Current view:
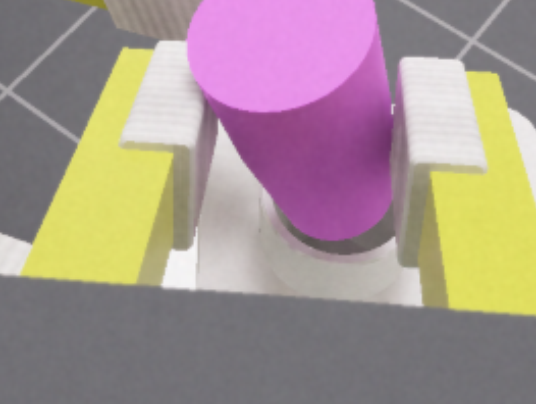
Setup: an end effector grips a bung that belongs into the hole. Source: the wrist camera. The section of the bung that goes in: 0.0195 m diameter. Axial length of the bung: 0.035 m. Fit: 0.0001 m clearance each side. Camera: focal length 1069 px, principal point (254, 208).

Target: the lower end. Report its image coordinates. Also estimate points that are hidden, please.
(337, 189)
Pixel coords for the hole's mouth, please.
(342, 190)
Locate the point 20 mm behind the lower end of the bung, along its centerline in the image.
(307, 106)
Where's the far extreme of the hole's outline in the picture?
(351, 130)
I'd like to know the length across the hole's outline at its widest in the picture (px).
142
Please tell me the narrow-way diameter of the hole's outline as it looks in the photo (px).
124
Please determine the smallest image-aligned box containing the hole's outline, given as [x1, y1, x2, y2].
[272, 130, 413, 254]
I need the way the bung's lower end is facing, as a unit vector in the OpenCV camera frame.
[0.24, 0.47, 0.85]
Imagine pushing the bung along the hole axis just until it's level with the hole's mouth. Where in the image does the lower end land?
(334, 206)
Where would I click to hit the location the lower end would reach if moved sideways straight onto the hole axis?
(345, 173)
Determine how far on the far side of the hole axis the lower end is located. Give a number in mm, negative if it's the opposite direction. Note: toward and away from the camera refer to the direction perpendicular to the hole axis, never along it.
-2.7
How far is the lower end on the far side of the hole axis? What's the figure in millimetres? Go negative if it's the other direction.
-2.7
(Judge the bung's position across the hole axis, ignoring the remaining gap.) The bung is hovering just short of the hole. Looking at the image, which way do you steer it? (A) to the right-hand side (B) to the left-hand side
A
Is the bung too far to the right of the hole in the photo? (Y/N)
N
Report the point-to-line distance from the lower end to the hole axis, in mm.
2.8
